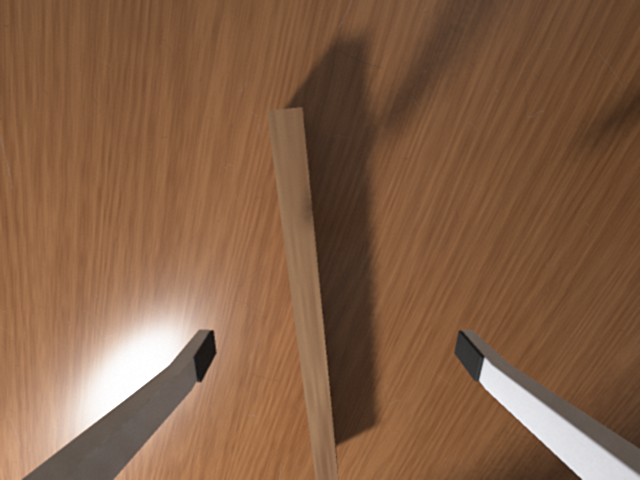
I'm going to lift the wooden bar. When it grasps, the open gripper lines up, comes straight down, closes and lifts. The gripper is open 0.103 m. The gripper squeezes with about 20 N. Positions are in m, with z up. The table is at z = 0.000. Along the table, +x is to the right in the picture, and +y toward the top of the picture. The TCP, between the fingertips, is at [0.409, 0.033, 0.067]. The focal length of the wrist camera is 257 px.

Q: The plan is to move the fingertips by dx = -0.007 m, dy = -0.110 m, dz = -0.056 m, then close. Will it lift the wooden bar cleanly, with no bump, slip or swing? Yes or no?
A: Yes
